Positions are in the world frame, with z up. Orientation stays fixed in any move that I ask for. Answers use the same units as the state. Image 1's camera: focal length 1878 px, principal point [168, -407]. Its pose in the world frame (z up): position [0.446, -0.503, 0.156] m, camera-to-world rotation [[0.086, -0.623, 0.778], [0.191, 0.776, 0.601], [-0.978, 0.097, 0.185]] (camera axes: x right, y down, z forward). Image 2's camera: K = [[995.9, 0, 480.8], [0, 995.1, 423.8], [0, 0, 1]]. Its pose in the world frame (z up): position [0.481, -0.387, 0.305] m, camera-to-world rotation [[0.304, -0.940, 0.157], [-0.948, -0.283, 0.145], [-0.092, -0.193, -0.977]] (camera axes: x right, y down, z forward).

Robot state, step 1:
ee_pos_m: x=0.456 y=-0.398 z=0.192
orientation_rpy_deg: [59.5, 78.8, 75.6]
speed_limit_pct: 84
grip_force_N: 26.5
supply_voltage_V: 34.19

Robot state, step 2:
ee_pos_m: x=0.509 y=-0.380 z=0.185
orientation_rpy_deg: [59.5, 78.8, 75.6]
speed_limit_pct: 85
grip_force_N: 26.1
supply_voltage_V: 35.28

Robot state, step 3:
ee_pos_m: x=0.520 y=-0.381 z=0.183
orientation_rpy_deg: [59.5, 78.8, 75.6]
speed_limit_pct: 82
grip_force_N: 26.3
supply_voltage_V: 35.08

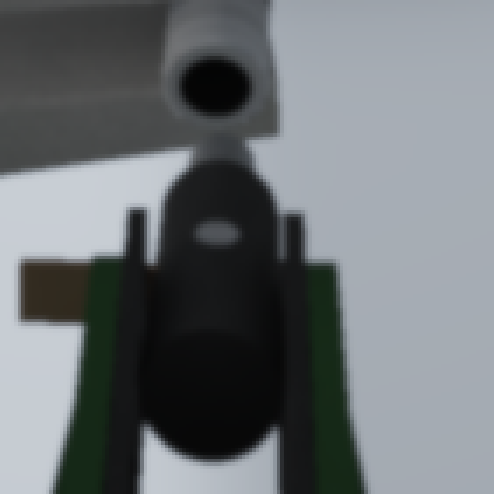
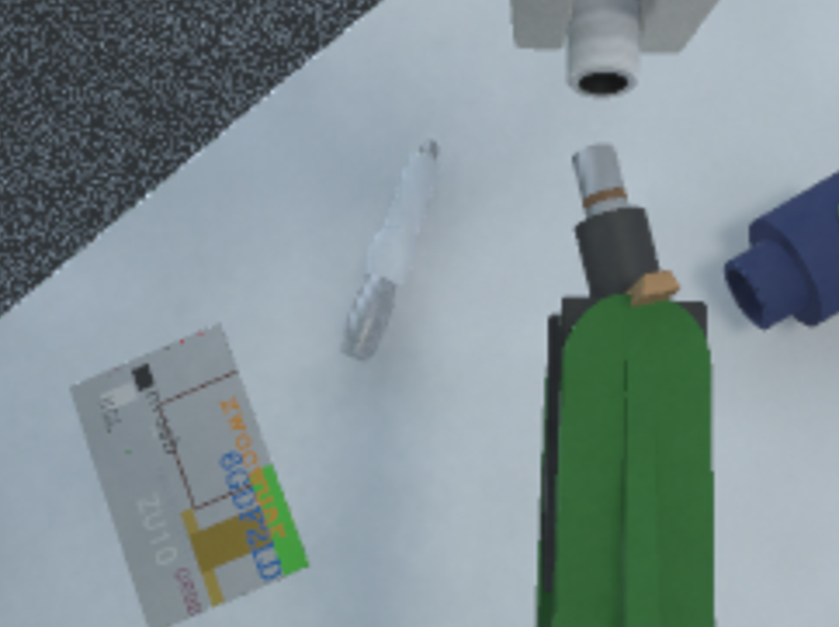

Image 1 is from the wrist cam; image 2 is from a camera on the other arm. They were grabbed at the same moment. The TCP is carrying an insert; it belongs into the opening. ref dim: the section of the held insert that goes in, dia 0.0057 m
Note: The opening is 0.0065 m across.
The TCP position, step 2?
x=0.509 y=-0.380 z=0.185
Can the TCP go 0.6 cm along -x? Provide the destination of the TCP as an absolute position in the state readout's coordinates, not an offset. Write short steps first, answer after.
Now at x=0.520 y=-0.381 z=0.183
Move by x=-0.006 y=0.000 z=0.000
x: 0.520 - 0.006 = 0.514
y: -0.381 + 0.000 = -0.381
z: 0.183 + 0.000 = 0.183
Final answer: x=0.514 y=-0.381 z=0.183
